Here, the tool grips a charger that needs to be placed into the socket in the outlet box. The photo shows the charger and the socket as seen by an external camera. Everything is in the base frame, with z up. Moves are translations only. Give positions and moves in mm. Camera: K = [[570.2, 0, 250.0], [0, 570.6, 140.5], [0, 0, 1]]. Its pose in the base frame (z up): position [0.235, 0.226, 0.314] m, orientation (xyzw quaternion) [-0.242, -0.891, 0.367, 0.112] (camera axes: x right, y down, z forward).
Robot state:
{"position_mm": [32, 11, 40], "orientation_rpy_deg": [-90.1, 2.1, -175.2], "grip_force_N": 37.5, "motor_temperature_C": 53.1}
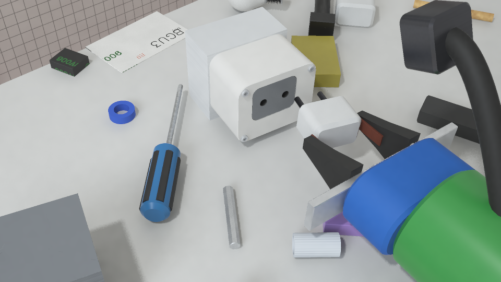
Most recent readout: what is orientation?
[-90.1, 2.1, -175.2]

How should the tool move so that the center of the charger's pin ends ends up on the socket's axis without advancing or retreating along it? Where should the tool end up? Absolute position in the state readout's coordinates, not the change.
[57, 11, 42]

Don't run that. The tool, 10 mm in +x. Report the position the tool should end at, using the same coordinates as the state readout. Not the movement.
[42, 11, 40]
